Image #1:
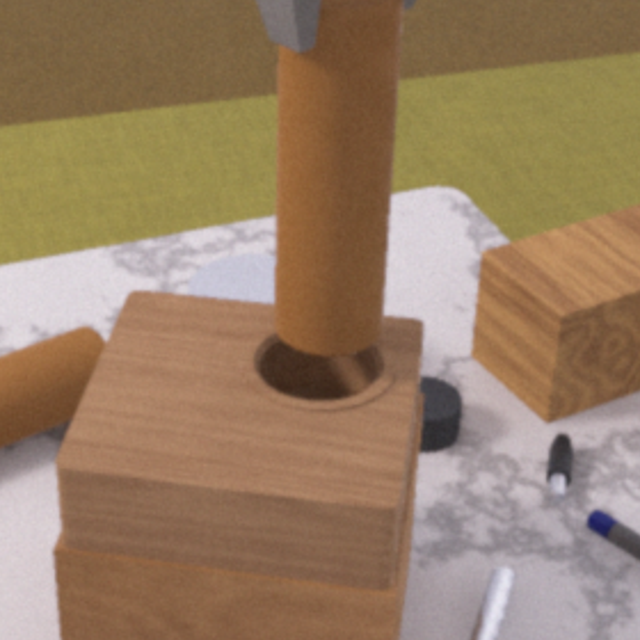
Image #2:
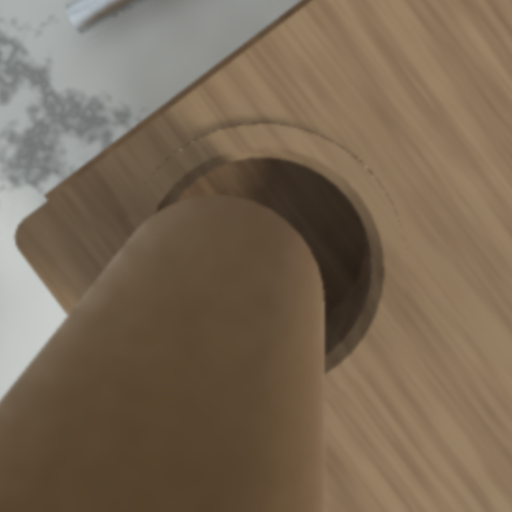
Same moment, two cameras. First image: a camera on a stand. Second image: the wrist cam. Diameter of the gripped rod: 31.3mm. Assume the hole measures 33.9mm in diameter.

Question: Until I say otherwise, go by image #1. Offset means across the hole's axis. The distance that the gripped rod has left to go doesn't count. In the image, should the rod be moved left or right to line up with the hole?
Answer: Left
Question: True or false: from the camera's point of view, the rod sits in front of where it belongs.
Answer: False
